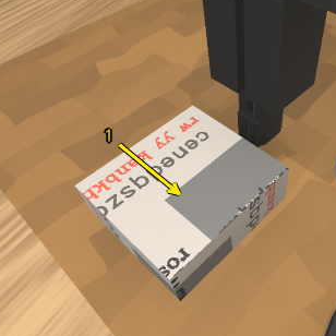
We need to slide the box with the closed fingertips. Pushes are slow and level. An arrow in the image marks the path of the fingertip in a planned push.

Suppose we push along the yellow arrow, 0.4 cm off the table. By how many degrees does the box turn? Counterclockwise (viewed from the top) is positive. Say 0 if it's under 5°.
0
